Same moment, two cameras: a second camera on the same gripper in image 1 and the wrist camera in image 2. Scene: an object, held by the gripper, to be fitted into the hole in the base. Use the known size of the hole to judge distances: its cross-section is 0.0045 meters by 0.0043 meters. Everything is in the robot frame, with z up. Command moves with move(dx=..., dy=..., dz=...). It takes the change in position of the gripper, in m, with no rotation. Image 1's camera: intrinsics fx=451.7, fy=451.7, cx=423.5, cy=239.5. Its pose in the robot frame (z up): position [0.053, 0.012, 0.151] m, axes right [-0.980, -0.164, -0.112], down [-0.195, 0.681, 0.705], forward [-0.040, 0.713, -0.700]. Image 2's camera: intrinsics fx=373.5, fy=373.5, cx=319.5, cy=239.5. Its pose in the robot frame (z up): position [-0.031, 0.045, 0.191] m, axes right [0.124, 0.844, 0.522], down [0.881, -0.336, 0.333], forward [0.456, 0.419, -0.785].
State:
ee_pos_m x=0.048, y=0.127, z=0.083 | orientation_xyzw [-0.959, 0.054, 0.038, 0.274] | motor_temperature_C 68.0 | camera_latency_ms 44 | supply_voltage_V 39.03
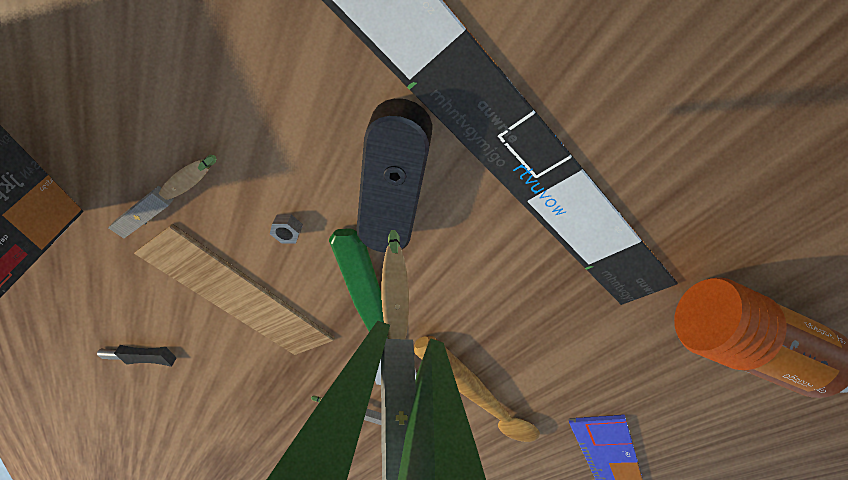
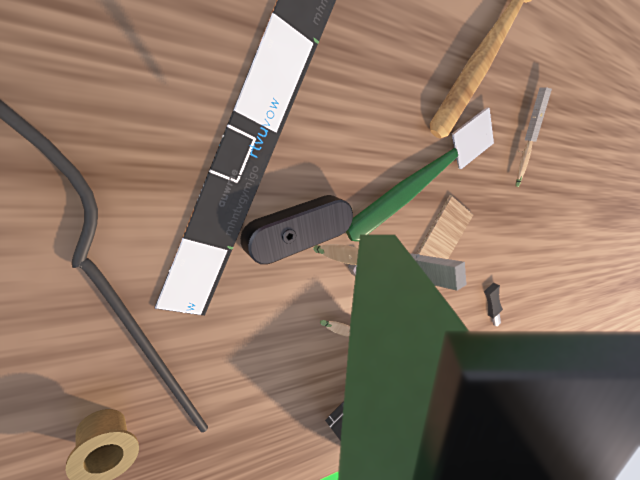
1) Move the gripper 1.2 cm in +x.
move(dx=0.012, dy=0.000, dz=0.000)
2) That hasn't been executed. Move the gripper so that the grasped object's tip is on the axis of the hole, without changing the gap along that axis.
move(dx=0.004, dy=0.000, dz=0.000)
